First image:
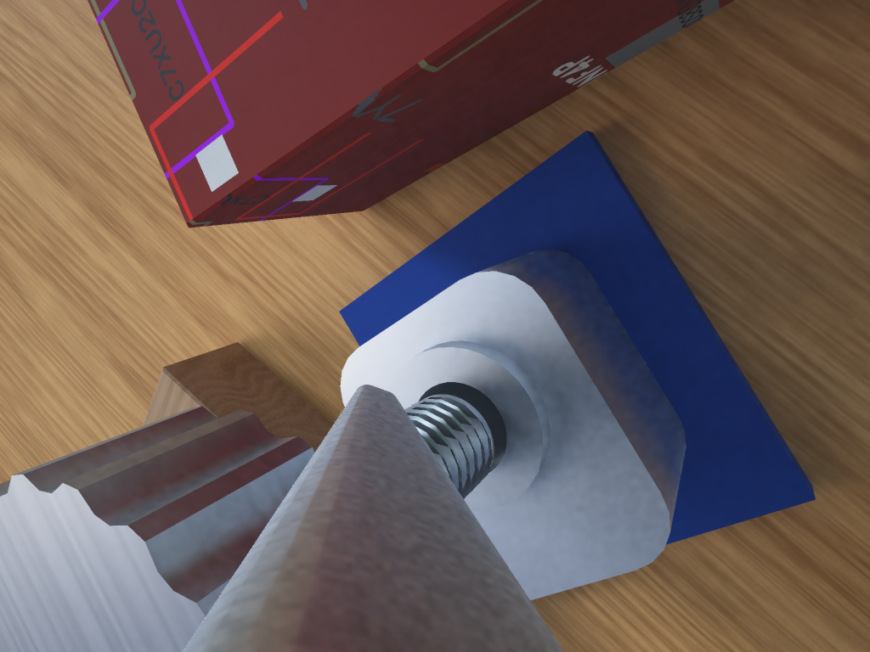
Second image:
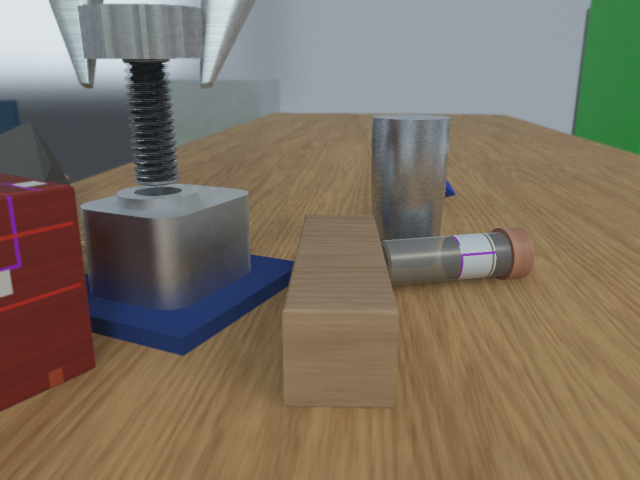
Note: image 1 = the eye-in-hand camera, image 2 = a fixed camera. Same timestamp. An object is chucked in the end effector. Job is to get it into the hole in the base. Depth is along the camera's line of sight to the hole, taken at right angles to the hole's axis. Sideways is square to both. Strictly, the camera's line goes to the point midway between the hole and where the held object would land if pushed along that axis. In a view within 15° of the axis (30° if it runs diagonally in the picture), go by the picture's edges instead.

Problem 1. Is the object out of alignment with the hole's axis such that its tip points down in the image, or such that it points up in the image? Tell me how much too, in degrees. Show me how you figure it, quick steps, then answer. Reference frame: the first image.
Tip at (450, 440)
10 mm back along its center line: (418, 465)
If it were straight, that would be at (420, 467)
The difference has a component of 3.2 px up in the image
At about 7.07 px/mm, that's 3.2 / 7.07 = 0.5 mm
Its back end leans asin(0.5 / 10) = 3° that way, so its tip points down in the image
Answer: down, 3 degrees
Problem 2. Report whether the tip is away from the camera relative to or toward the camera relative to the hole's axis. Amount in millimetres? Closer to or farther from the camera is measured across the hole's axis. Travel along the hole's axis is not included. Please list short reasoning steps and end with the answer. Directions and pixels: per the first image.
The first image: tip at (450, 440), hole at (458, 430)
The second image: tip at (157, 181), hole at (158, 191)
Let g be the gap along the axis, d the offset away from the first image's camera, and s the offset downward in the first image
s ≈ 0.2 mm
In the first image it looks 2.0 mm out along the axis: 0.55 g + 0.83 d = 2.0
In the second image it looks 3.6 mm out along the axis: 0.98 g - 0.09 d + 0.17 s = 3.6
Solving: g = 3.6 mm, d = 0.0 mm
Answer: 0.0 mm
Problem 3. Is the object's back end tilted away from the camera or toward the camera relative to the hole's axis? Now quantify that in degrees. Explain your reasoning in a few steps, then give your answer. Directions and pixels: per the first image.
Tip at (450, 440)
10 mm back along its center line: (418, 465)
If it were straight, that would be at (420, 467)
The difference has a component of 0.4 px away from the camera
At about 5.54 px/mm, that's 0.4 / 5.54 = 0.1 mm
Its back end leans asin(0.1 / 10) = 1° that way, so its tip points toward the camera
Answer: away, 1 degree
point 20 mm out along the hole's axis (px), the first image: (397, 486)
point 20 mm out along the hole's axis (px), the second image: (153, 134)
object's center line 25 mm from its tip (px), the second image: (150, 109)
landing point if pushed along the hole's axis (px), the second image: (158, 191)
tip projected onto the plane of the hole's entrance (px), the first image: (459, 431)
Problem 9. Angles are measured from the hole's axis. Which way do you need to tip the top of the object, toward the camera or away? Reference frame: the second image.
away
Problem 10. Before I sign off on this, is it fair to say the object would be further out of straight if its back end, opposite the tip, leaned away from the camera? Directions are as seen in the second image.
No
